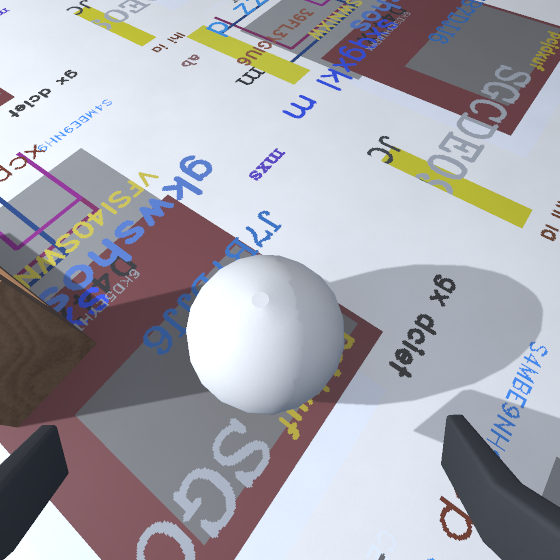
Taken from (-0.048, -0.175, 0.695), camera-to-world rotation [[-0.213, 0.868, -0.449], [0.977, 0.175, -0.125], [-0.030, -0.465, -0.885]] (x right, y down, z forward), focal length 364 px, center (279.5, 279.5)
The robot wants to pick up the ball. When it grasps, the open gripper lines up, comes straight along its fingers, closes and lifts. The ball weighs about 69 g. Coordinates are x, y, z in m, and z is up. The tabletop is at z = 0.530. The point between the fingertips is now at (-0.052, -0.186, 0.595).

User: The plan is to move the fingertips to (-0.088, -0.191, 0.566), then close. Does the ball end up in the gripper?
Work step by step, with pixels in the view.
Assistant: Open fingertips: (139, 344) and (400, 337)
Their height above the table: 0.036 m
Way in: clear.
The fingers overlap it by 0.022 m from their tips.
Width at the pads: 0.056 m
Once gripped, the pads press on it about 15° from head-on.
Weight: about 69 g
Center of mass: (266, 332)
The pads can hold that.
Answer: Yes.
